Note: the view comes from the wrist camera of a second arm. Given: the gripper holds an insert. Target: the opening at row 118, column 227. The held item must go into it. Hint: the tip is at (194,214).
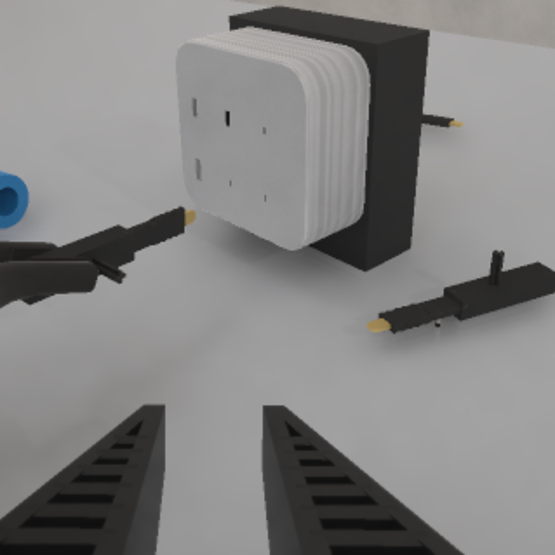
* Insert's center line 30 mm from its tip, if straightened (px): (106,248)
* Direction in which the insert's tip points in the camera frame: [0.64, -0.31, 0.70]
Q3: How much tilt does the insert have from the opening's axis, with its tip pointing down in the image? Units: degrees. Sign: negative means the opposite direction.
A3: 0
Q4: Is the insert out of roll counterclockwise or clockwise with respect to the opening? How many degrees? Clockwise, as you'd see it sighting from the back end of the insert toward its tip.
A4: Unclear from this view: probably between 27 deg clockwise and 24 deg counterclockwise. I'd look again from closer, or from another side.
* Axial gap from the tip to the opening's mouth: 21.9 mm
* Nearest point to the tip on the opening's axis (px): (169,136)
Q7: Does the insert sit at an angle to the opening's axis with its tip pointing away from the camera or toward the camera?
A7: Away
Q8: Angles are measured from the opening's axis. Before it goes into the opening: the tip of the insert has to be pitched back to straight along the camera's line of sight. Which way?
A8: Toward the lens
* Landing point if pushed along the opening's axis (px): (251,193)
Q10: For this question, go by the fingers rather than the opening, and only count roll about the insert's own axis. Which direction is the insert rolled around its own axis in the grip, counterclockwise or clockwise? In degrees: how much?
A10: Unclear from this view: somewhere between 28 deg clockwise and 23 deg counterclockwise. A closer look or another angle would help.
